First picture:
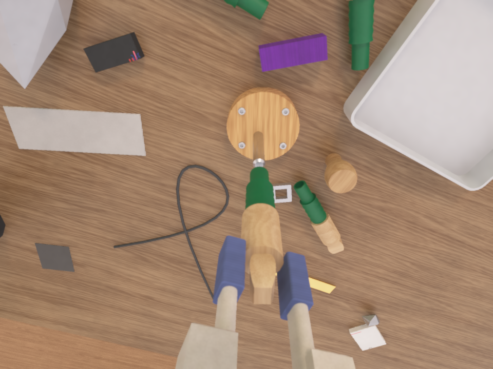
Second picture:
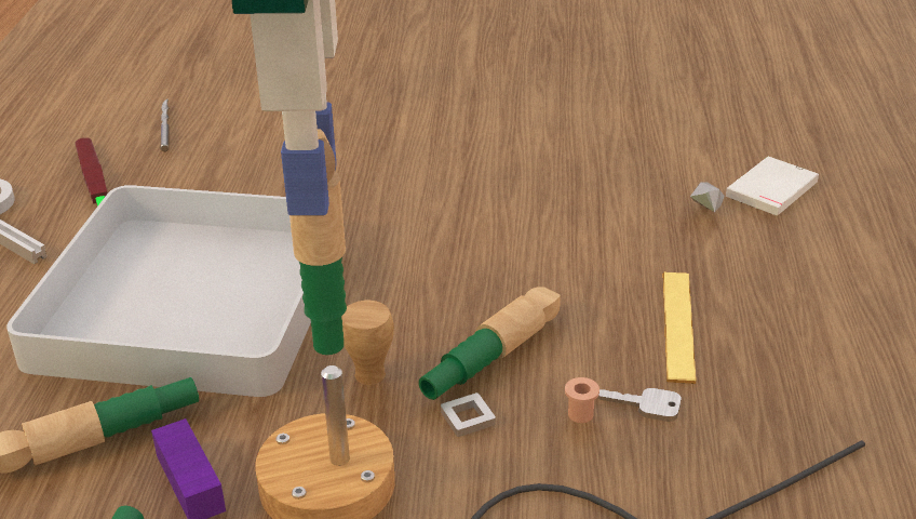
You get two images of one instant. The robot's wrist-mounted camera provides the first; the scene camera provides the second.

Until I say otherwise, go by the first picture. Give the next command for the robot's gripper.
It's lined up and straight, so push it straight on.
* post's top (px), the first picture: (259, 165)
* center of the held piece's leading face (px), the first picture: (259, 174)
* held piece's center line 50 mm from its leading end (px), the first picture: (260, 217)
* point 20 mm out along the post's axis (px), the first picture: (259, 178)
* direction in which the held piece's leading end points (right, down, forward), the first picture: [0.02, -0.54, 0.84]
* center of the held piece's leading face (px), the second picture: (328, 345)
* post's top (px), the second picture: (331, 369)
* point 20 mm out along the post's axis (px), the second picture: (327, 334)
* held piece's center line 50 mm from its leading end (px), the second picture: (319, 252)
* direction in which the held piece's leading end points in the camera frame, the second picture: [0.02, 0.82, 0.56]
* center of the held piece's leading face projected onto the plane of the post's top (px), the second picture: (331, 369)
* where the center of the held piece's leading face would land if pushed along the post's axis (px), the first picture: (259, 165)
